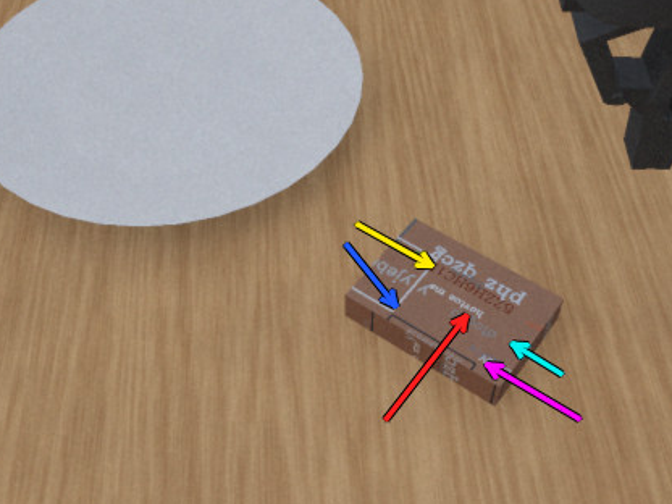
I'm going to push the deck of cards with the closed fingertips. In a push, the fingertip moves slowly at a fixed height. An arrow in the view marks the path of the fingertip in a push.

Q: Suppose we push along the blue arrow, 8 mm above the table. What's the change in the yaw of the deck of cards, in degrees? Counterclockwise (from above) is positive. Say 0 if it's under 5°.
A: 20
